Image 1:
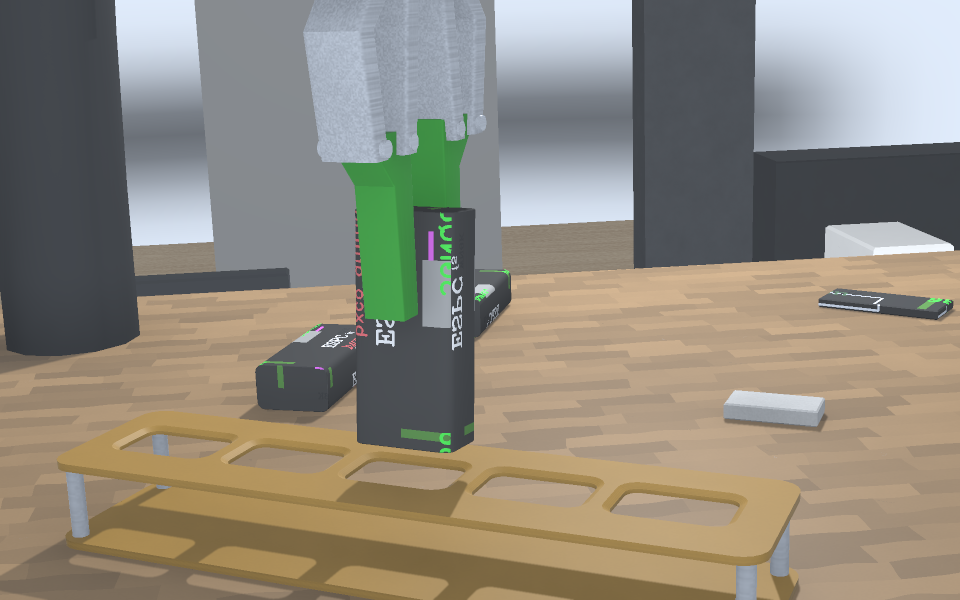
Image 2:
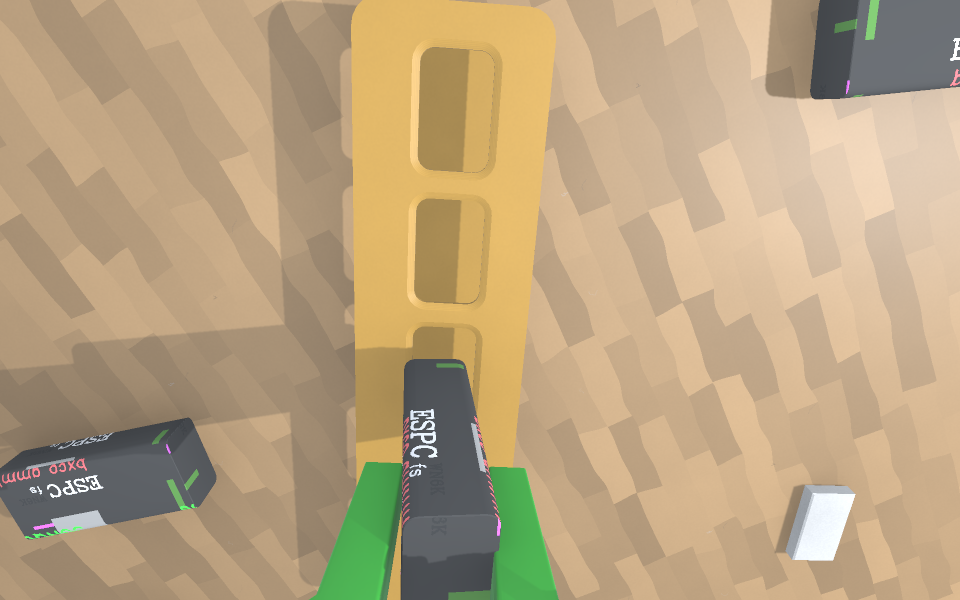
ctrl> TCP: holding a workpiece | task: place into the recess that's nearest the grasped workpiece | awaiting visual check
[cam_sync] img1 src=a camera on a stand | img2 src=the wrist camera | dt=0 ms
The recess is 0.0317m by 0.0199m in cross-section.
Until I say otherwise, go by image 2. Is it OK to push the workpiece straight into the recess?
Not yet. Swing the workpiece's back end 6° to the left, pivoting on its tip. Move the workpiece 1.9 mm to the right and 4.9 mm nearer to the camera. Then slide it straight in.
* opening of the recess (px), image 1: (405, 469)
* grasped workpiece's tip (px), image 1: (415, 441)
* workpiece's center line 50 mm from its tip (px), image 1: (415, 265)
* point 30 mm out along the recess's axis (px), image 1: (400, 369)
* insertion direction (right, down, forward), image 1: [0.03, 0.97, 0.23]
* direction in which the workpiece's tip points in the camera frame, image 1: [-0.01, 0.99, 0.14]
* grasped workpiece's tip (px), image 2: (433, 403)
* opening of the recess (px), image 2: (442, 374)
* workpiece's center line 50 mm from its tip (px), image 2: (444, 521)
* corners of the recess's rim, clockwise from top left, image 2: (412, 327), (476, 330), (470, 419), (410, 416)
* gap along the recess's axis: 10.0 mm
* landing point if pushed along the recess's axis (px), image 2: (435, 387)
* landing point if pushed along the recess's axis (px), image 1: (417, 474)
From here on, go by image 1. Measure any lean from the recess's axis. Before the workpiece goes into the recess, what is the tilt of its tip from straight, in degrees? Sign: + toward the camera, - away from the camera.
+5°
